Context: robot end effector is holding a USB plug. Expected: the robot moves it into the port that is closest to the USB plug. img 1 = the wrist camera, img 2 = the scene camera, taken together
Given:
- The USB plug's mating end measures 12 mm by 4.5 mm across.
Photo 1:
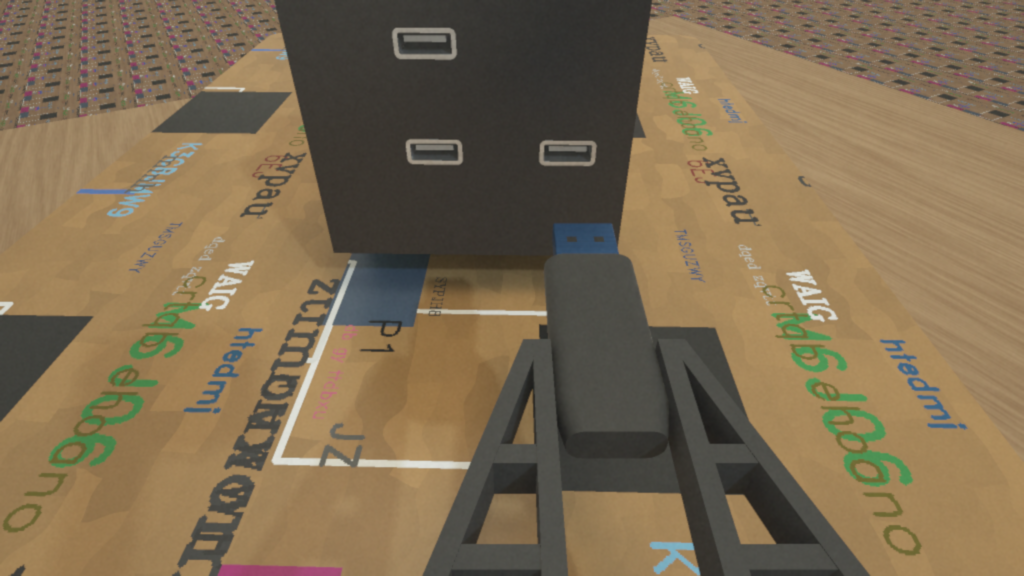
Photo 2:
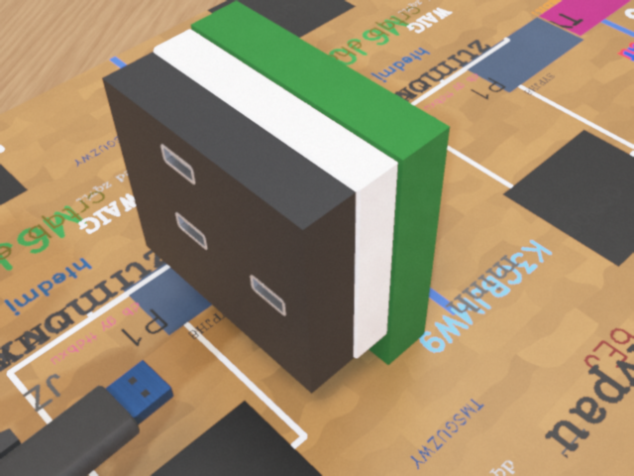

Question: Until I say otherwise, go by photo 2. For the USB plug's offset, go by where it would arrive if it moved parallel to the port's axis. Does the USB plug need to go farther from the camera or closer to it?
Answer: Farther from the camera, by 1.1 mm.

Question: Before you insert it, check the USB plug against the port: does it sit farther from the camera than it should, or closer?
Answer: Closer

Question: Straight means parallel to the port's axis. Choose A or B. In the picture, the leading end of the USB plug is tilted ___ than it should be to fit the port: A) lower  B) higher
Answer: B

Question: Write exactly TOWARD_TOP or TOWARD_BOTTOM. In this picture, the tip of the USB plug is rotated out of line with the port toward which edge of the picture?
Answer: TOWARD_TOP

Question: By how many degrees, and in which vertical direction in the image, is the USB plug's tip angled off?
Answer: 2° up
